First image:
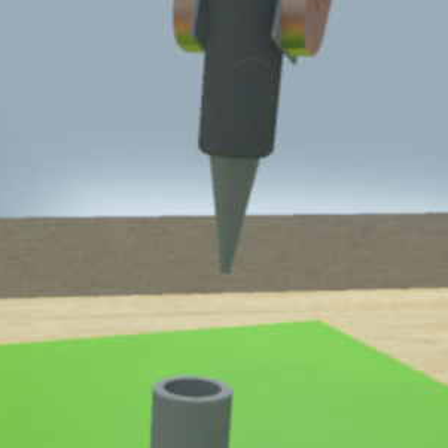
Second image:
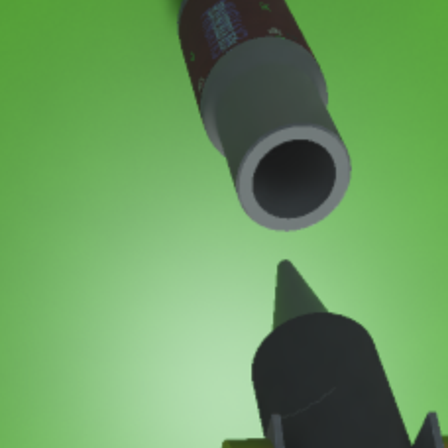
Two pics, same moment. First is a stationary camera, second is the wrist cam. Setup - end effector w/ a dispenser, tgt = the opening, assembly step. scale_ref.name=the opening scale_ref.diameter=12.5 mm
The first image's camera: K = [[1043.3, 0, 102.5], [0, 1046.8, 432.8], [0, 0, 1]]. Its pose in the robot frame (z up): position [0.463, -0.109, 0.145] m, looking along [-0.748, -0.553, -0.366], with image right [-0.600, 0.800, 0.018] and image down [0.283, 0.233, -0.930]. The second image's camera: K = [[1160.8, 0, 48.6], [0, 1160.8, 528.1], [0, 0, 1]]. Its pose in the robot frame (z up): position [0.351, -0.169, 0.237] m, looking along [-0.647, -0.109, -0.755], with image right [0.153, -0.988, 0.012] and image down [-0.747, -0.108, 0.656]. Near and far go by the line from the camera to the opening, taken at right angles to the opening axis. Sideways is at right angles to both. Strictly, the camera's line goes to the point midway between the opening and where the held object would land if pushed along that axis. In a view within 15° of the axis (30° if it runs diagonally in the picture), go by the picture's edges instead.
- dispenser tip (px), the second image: (284, 266)
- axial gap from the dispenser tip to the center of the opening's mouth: 25 mm
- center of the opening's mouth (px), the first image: (192, 387)
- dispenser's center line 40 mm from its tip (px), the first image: (243, 61)
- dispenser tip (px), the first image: (225, 273)
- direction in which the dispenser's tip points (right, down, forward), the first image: [-0.04, 0.93, 0.37]
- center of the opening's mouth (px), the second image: (293, 179)
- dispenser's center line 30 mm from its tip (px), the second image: (321, 394)
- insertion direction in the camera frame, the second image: [-0.01, -0.66, 0.75]

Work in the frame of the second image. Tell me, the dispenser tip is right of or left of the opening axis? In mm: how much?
left, 5 mm
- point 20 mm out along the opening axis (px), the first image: (197, 295)
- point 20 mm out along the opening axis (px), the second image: (319, 242)
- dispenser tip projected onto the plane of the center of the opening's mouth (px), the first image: (217, 391)
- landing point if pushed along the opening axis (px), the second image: (257, 185)

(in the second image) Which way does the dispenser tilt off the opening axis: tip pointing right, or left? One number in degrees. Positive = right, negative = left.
1
